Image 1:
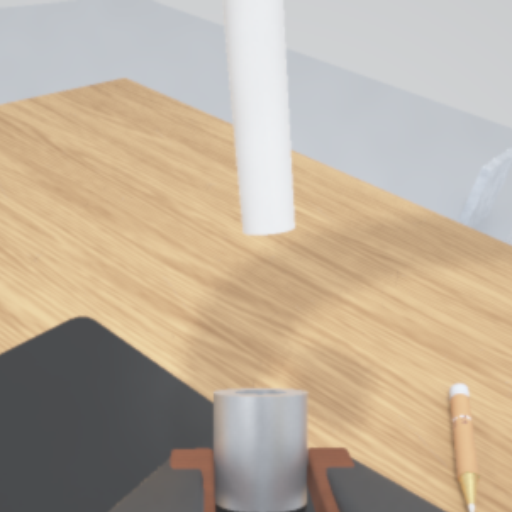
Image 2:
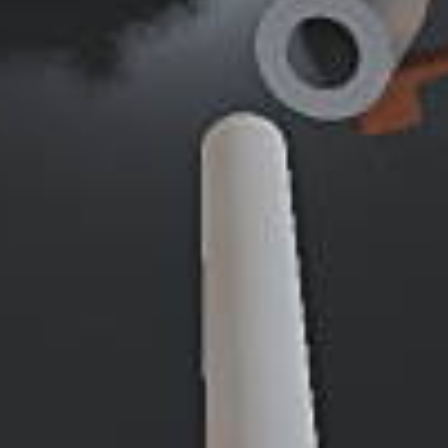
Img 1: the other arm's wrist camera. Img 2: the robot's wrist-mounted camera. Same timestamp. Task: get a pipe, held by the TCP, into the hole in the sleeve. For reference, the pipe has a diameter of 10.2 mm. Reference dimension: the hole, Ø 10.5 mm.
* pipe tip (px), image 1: [268, 229]
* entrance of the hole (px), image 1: [260, 392]
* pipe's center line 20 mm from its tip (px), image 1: [260, 116]
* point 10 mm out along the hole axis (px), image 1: [260, 342]
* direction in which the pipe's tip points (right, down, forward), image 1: [0.11, 0.90, 0.43]
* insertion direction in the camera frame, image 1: [0.01, 0.99, 0.11]
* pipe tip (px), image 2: [243, 152]
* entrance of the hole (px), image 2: [322, 54]
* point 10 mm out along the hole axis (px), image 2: [301, 85]
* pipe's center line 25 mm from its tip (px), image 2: [250, 267]
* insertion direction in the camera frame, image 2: [0.32, -0.62, 0.72]
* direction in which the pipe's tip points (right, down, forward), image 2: [-0.02, -0.66, 0.75]
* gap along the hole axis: 31.9 mm
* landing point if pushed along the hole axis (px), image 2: [317, 43]
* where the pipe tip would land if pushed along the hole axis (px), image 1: [268, 391]
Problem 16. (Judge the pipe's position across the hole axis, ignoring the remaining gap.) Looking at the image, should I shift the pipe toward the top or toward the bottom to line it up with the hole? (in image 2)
Shift it toward the bottom of the image.
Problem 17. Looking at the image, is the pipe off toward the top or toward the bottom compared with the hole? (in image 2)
It's off toward the top of the image.
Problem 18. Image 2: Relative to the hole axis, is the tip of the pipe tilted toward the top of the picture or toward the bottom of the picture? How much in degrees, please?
0°
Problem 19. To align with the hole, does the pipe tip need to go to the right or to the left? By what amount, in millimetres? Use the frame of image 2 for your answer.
right, 0.8 mm
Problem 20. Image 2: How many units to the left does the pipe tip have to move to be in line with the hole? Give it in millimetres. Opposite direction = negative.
-0.8
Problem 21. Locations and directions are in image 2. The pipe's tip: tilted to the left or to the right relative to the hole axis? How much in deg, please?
left, 20°
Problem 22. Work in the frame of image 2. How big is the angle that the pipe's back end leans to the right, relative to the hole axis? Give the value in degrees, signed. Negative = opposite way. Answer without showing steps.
20
